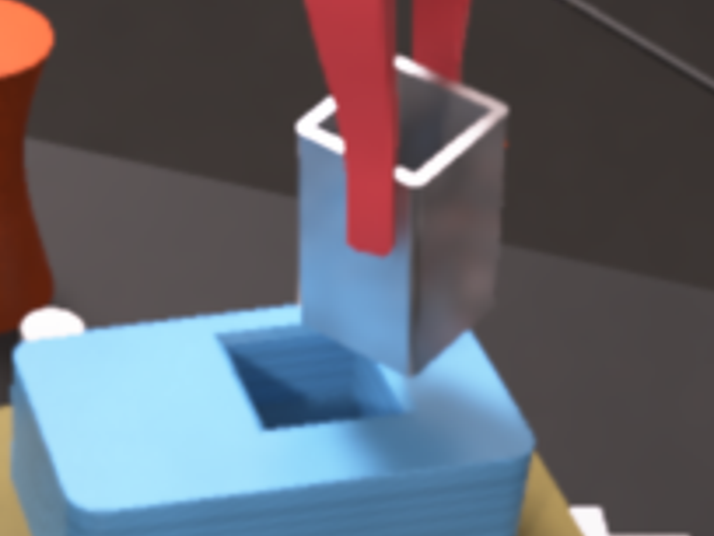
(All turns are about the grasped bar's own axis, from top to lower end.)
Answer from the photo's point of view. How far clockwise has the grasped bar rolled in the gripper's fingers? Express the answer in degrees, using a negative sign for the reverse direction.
18
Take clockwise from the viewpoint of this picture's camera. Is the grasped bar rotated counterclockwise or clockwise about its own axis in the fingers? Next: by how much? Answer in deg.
Clockwise, 18°
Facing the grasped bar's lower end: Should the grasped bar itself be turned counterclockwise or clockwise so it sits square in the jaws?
Clockwise
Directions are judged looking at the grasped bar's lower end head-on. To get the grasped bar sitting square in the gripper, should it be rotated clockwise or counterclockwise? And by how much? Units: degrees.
Clockwise, 18°
